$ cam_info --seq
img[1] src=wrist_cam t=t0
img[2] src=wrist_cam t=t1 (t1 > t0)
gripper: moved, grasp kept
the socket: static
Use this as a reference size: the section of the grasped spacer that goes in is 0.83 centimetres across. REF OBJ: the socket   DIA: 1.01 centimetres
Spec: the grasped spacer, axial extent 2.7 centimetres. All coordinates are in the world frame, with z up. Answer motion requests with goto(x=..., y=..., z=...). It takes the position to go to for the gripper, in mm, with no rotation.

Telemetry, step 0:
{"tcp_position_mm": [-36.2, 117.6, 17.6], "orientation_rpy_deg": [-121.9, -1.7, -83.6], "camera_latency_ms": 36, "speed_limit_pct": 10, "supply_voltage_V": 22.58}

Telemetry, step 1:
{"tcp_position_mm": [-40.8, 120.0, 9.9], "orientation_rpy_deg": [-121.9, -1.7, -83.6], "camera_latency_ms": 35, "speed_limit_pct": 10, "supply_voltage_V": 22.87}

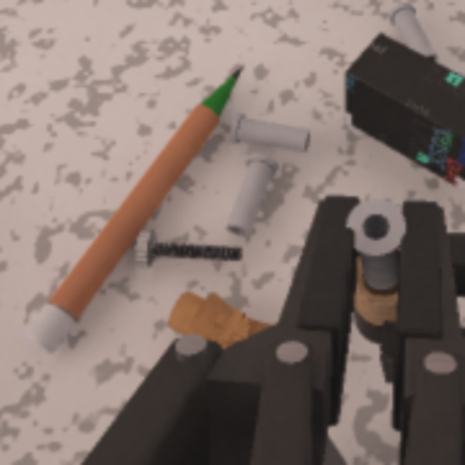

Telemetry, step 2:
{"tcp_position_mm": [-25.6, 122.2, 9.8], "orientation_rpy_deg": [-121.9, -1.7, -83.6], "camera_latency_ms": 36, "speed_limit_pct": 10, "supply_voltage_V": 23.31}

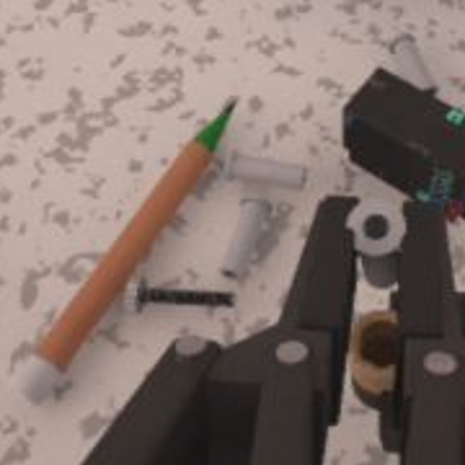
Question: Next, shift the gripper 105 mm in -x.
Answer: goto(x=-130.6, y=122.2, z=9.8)
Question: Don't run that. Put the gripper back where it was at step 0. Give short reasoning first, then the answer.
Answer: Now at [-25.6, 122.2, 9.8]
Move by [-10.6, -4.6, 7.8]
x: -25.6 - 10.6 = -36.2
y: 122.2 - 4.6 = 117.6
z: 9.8 + 7.8 = 17.6
Final answer: goto(x=-36.2, y=117.6, z=17.6)
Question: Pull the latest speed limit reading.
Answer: 10%
